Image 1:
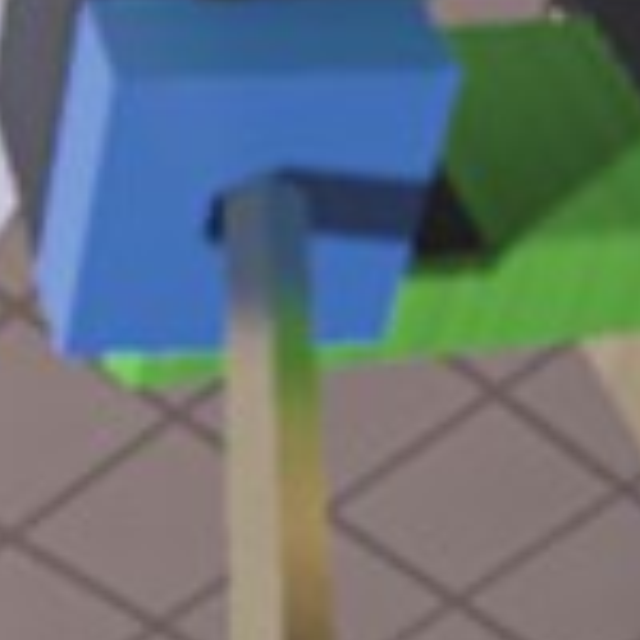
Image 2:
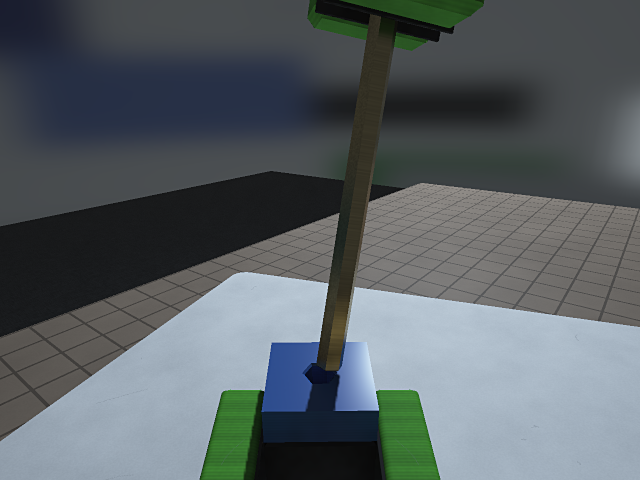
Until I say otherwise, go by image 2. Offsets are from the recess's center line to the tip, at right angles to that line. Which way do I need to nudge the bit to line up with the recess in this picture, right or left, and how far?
Left, 2 mm
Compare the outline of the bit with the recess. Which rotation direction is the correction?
Clockwise
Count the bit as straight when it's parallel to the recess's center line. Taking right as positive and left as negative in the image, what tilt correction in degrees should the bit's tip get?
8°
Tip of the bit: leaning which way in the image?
Left
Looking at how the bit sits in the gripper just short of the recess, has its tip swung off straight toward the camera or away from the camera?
Its tip has swung 16° toward the camera.
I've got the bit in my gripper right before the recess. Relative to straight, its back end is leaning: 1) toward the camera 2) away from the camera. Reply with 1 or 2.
2
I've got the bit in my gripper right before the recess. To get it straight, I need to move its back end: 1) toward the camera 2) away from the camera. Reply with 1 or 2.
1
